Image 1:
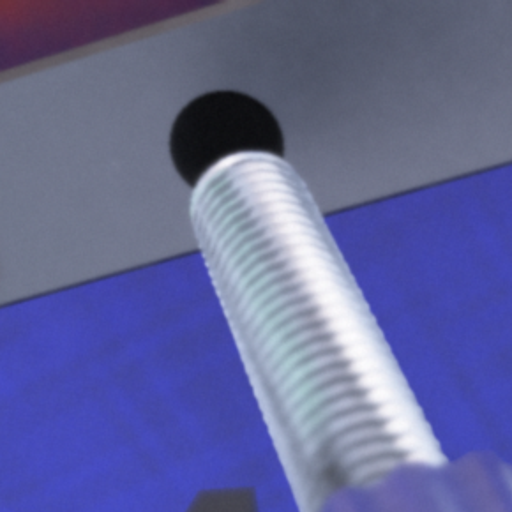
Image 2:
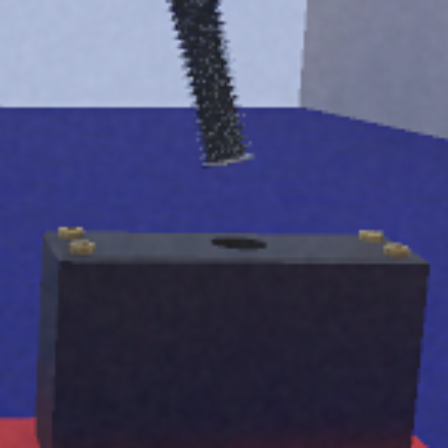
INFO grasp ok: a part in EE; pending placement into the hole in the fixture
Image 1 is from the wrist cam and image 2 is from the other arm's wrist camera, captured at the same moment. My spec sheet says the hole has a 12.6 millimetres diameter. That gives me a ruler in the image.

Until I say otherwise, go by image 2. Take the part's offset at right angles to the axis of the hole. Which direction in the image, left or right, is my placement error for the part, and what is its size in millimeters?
Left, 3.5 mm
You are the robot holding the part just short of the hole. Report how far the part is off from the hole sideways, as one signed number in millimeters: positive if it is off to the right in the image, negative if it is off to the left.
-3.5 mm
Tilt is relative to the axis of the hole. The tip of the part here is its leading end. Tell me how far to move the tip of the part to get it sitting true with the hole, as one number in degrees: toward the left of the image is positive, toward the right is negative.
16°
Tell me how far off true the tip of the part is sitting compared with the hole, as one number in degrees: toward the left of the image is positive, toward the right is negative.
-16°
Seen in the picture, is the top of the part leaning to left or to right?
left
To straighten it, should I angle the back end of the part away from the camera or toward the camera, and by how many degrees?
Toward the camera, 6 degrees
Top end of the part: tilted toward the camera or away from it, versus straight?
Away
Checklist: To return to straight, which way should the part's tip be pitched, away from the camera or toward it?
The tip should be pitched 6° away from the camera.
